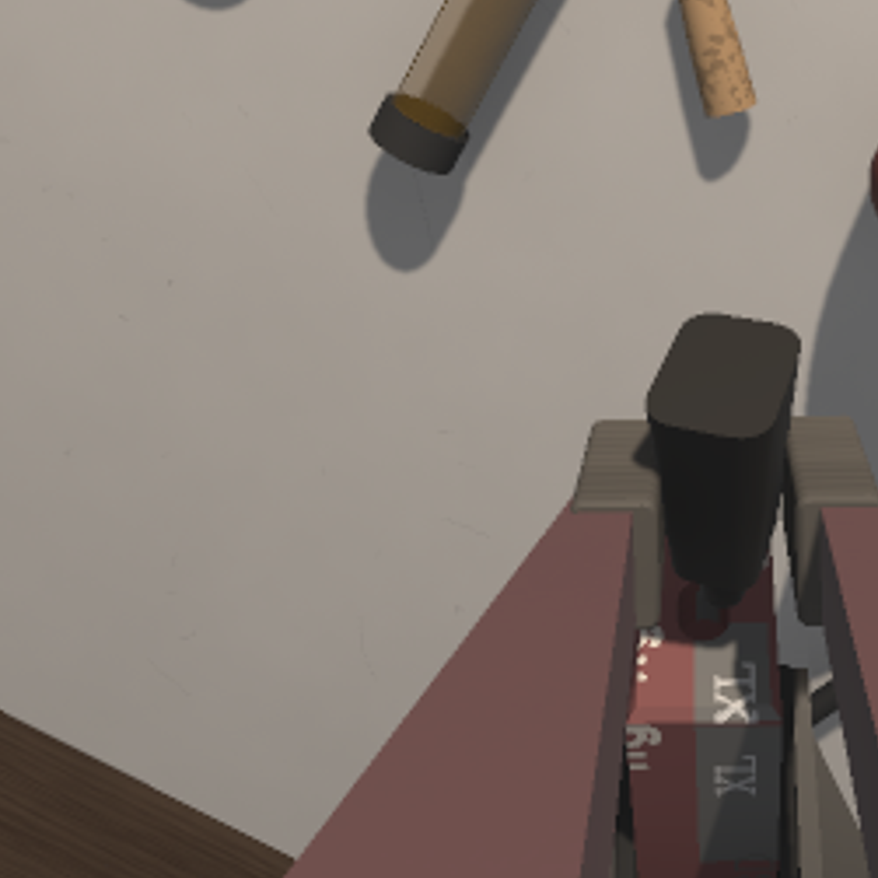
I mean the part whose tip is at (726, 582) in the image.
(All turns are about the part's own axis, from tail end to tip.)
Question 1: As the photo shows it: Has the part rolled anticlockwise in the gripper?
No

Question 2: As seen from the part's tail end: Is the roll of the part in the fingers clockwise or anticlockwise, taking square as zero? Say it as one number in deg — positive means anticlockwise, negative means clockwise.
-17

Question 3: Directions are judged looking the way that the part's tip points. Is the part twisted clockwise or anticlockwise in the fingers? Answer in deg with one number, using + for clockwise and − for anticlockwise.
17

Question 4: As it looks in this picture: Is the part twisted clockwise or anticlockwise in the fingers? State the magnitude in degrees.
17° clockwise
